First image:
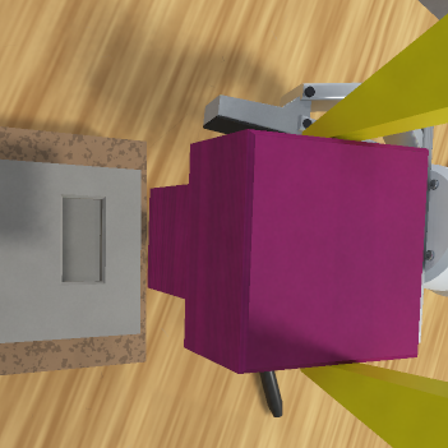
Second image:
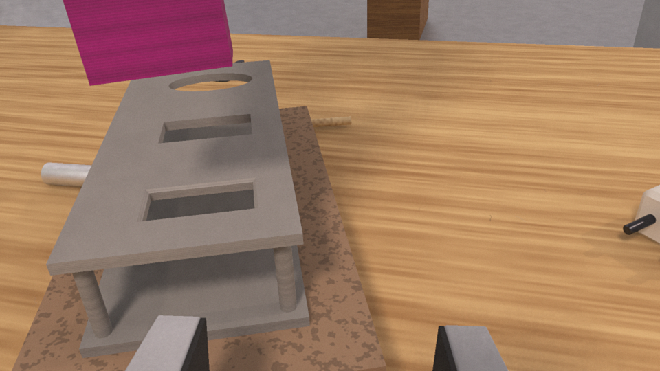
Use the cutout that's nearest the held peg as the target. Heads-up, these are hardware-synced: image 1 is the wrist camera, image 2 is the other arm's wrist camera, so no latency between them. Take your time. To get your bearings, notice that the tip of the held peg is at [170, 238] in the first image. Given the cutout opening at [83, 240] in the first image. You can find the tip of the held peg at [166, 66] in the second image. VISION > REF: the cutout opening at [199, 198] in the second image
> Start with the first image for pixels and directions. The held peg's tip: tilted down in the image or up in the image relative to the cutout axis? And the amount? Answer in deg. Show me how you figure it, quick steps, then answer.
Tip at [170, 238]
50 mm back along its center line: [259, 246]
If it were straight, that would be at [270, 235]
The difference has a component of 10.9 px down in the image
At about 4.27 px/mm, that's 10.9 / 4.27 = 2.6 mm
Its rear end leans asin(2.6 / 50) = 3° that way, so its tip points up in the image
Answer: Up, 3°
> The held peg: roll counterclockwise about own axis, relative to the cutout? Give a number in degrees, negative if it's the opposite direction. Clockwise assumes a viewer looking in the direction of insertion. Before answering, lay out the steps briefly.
Across its tip, its midline runs from [169, 287] to [172, 189]
Matched to the cutout, that would run from [169, 287] to [172, 189]
So it's rolled about 0°
Answer: 0
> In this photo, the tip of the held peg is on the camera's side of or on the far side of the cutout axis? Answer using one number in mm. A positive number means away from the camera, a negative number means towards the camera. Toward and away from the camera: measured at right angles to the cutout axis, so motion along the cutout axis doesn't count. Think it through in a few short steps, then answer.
The first image: tip at [170, 238], cutout at [83, 240]
The second image: tip at [166, 66], cutout at [199, 198]
Let g be the gap along the axis, d the offset away from the first image's camera, and s the offset downward in the first image
s ≈ 0.7 mm
In the first image it looks 27.0 mm out along the axis: 0.33 g + 0.94 d = 27.0
In the second image it looks 31.0 mm out along the axis: 0.86 g - 0.51 d + 0.05 s = 31.0
Solving: g = 43.9 mm, d = 13.3 mm
Answer: 13.3
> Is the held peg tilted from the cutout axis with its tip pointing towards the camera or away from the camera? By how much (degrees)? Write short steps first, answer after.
If it were straight, the held peg would be seen about 28° from end-on
It's seen about 25° from end-on
Its rear end leans 28 - 25 = 3° towards the camera, so its tip points away from the camera
Answer: Away, 3°
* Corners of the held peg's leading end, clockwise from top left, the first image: [149, 188], [193, 190], [190, 286], [147, 287]
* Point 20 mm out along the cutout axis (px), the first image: [103, 239]
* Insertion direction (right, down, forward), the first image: [-0.46, -0.01, 0.89]
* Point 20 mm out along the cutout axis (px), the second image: [188, 136]
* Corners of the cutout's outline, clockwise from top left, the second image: [148, 190], [252, 179], [254, 206], [141, 219]
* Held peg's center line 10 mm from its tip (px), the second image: [155, 22]
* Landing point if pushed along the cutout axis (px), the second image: [197, 224]
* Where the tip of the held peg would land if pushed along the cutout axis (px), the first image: [116, 240]
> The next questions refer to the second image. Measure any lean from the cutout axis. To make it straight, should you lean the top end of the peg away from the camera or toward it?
toward
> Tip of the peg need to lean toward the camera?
No
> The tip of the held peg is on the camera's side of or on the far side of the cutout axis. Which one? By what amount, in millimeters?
Camera's side, 13.2 mm
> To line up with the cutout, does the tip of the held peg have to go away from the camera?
Yes
